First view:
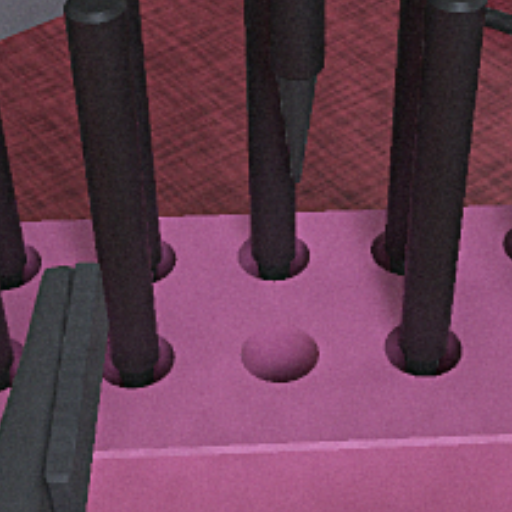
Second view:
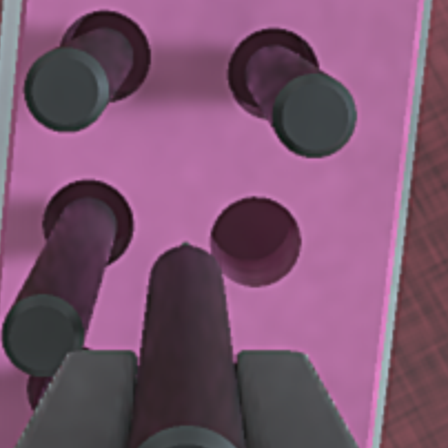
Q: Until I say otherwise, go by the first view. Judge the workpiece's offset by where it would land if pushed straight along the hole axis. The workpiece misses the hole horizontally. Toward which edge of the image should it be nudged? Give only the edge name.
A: left

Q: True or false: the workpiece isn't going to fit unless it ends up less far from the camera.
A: True

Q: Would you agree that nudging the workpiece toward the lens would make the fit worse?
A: No
